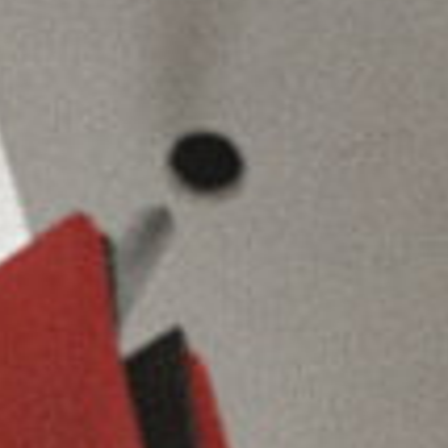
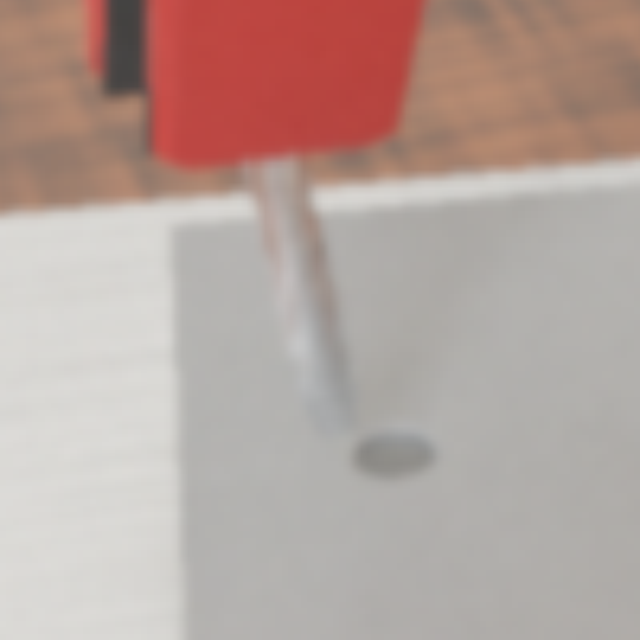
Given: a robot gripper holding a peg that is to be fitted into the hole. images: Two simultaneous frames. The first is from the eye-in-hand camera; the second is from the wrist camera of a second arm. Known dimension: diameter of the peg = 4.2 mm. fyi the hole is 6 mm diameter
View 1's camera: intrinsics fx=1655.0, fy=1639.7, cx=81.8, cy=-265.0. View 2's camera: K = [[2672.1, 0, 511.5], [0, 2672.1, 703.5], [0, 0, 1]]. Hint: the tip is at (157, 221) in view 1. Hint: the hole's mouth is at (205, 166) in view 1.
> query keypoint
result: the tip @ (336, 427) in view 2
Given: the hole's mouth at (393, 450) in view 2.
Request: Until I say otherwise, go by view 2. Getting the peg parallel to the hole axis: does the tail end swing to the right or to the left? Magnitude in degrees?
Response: Right, 7°

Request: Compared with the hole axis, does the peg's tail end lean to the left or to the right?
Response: Left
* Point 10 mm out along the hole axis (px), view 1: (195, 234)
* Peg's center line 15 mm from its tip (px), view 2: (291, 235)
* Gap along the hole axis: 4 mm
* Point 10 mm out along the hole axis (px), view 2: (384, 336)
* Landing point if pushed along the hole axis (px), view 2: (340, 471)
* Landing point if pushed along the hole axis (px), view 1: (162, 196)
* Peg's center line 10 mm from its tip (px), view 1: (122, 276)
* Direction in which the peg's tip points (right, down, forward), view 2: [0.17, 0.82, 0.54]

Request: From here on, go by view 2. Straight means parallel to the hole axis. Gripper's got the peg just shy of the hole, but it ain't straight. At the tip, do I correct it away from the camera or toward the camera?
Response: Away

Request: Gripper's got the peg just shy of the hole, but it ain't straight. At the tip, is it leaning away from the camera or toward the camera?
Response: Toward
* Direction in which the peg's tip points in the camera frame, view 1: [0.30, -0.12, 0.95]

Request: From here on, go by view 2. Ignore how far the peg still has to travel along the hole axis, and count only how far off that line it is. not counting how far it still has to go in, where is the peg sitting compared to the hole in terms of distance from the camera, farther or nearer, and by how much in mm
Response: nearer, 2 mm
